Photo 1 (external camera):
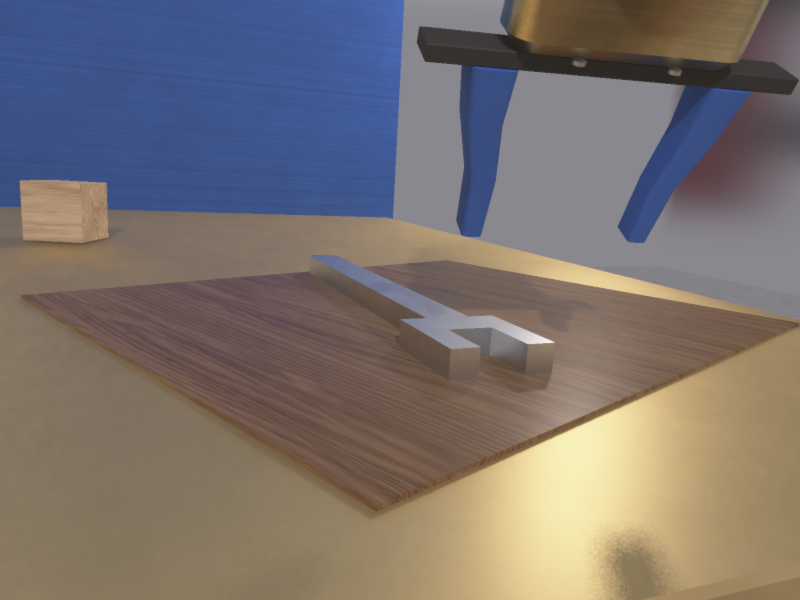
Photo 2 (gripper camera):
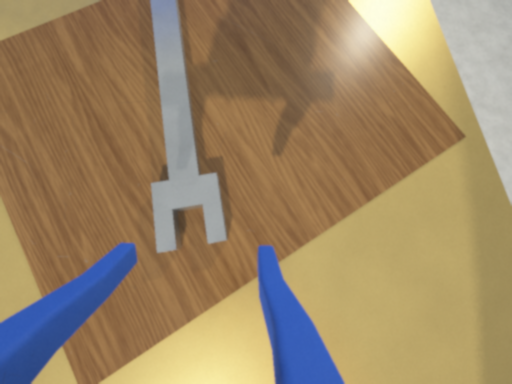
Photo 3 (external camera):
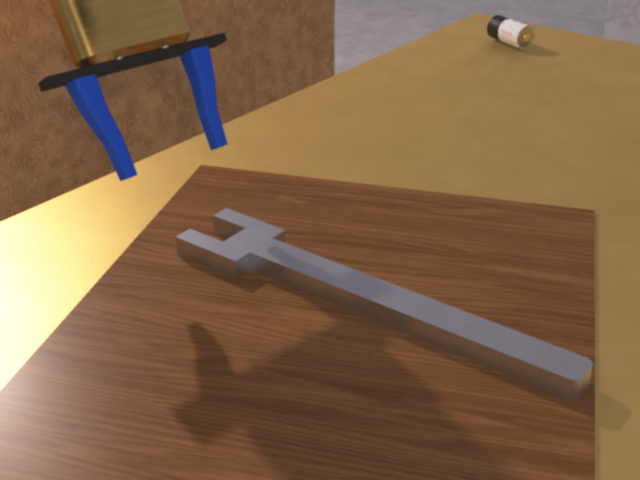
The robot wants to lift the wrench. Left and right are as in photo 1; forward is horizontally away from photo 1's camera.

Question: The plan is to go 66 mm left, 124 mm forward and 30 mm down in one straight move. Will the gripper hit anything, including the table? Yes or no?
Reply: No
